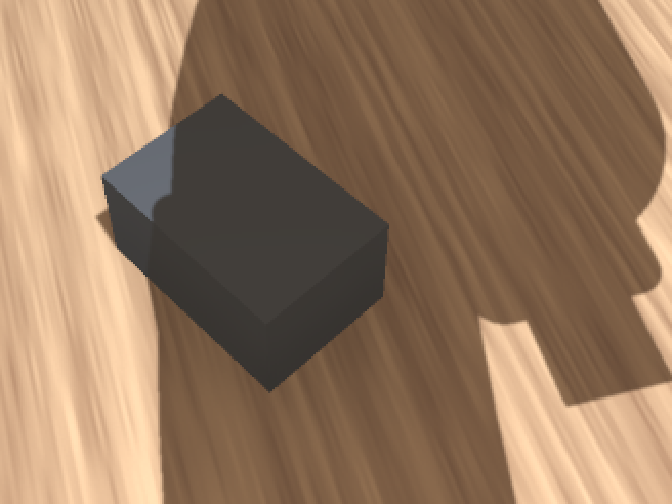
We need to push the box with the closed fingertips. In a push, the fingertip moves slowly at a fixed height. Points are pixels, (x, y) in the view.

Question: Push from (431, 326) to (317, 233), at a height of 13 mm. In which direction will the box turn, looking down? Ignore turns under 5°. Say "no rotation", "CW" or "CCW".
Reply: CCW
